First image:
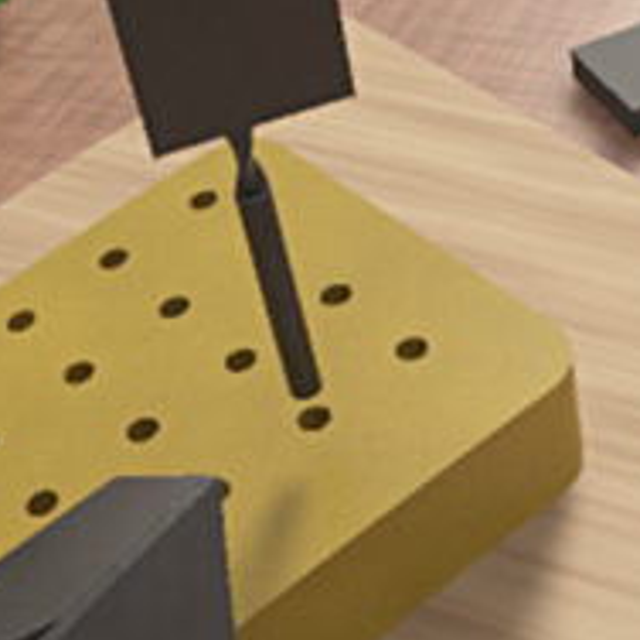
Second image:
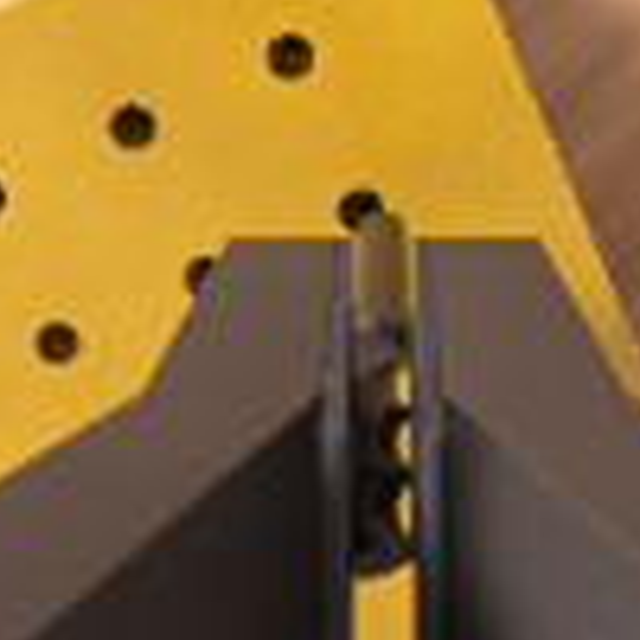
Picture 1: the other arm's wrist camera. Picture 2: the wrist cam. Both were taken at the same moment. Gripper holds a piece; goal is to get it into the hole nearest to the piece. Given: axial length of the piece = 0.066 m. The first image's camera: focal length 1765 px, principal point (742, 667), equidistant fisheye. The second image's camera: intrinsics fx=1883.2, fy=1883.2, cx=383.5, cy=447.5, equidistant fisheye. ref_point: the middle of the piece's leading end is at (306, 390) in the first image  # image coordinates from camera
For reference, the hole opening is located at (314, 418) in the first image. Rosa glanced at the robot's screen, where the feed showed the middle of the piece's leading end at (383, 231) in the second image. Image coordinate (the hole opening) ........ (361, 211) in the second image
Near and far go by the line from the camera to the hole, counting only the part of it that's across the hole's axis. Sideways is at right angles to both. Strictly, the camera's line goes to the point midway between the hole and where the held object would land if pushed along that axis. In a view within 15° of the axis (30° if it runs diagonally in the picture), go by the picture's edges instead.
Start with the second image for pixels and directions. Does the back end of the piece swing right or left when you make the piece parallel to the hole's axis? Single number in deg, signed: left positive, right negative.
0
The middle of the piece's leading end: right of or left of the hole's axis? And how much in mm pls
2.0 mm right
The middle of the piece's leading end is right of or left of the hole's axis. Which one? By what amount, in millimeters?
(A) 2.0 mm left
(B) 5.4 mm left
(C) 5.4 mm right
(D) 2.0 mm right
D
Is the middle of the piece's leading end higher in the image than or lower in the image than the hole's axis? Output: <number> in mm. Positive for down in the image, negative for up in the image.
0.1
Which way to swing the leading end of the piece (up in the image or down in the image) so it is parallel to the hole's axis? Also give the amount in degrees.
0 degrees
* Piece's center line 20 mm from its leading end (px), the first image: (270, 258)
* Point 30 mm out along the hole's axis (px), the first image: (260, 222)
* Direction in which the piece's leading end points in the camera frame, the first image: [0.02, 0.58, 0.81]
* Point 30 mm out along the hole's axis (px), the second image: (356, 313)
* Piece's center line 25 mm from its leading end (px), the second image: (383, 321)
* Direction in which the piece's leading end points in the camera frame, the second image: [0.00, -0.37, 0.93]
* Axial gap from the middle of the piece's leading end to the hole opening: 6.6 mm
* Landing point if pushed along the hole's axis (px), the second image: (383, 212)
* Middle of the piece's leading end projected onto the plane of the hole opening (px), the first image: (317, 430)
